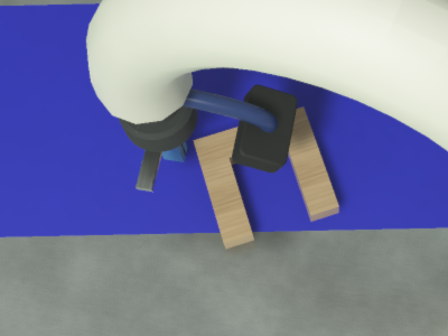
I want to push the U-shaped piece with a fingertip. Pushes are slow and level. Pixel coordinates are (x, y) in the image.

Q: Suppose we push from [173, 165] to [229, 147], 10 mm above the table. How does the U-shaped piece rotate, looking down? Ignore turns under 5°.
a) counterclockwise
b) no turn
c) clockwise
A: c
